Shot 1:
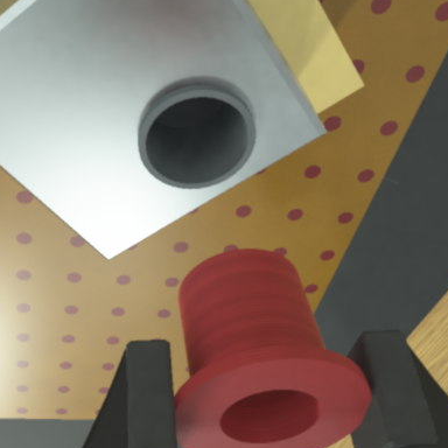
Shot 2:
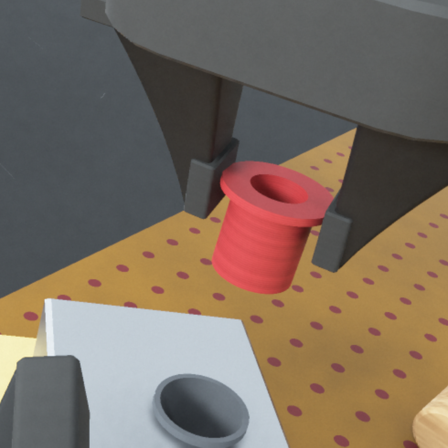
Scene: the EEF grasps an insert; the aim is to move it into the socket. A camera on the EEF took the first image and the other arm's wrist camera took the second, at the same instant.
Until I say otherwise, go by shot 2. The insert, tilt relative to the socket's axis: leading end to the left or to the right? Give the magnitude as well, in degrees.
0°

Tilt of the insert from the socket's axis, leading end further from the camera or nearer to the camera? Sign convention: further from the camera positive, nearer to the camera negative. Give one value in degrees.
0

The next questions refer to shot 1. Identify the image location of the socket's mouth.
(197, 142)

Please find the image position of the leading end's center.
(238, 292)

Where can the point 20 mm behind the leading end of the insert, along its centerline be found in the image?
(265, 400)

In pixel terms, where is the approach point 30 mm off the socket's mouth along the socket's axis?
(219, 235)

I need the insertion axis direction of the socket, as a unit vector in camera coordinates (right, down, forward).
[-0.06, -0.67, 0.74]

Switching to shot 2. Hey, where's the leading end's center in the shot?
(251, 269)

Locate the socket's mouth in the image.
(201, 406)

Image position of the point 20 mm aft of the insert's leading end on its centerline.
(275, 198)

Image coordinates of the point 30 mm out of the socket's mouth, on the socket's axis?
(232, 315)

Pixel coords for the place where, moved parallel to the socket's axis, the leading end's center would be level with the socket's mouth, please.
(205, 407)

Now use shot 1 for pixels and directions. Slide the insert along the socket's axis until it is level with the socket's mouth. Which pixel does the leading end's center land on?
(200, 141)
